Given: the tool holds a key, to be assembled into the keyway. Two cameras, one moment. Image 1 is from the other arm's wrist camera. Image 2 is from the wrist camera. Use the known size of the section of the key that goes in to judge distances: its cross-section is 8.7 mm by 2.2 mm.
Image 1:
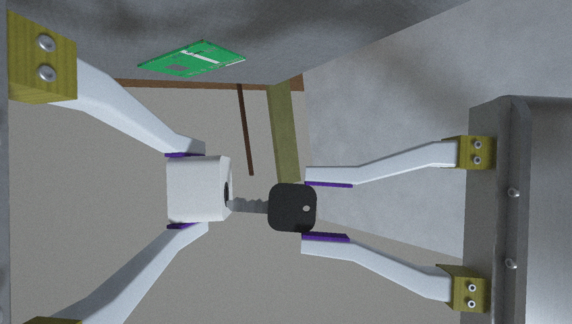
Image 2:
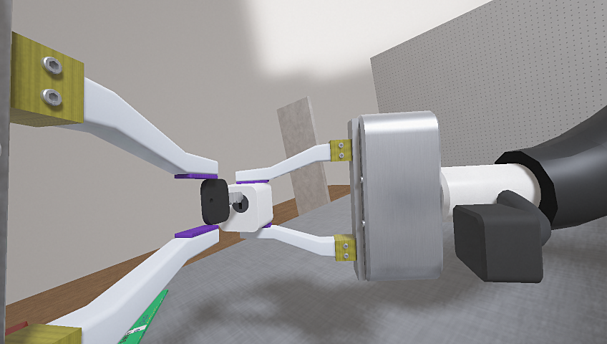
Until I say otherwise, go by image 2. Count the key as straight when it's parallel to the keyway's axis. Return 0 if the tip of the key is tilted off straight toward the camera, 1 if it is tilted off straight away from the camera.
1

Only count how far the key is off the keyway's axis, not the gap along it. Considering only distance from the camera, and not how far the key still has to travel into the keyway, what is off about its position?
It is too close to the camera

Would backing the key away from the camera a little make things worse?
No

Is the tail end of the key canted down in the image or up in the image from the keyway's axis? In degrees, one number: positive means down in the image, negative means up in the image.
-4.2

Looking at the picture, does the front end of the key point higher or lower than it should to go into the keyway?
lower

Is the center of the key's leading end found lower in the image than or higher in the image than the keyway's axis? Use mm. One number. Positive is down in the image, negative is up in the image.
-3.8

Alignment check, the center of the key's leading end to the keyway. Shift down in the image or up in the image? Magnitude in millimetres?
Down, 3.8 mm

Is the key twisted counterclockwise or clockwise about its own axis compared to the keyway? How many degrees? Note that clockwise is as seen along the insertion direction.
Counterclockwise, 3.3°
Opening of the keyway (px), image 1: (226, 194)
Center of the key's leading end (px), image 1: (226, 202)
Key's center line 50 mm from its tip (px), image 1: (315, 209)
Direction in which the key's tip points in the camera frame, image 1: [-1.00, -0.06, 0.04]
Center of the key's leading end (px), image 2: (242, 197)
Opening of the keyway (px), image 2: (240, 203)
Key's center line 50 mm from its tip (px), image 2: (204, 202)
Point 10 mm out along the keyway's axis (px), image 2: (233, 206)
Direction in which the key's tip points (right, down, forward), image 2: [0.18, 0.04, 0.98]
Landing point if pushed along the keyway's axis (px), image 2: (242, 197)
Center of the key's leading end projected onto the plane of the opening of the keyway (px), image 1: (226, 203)
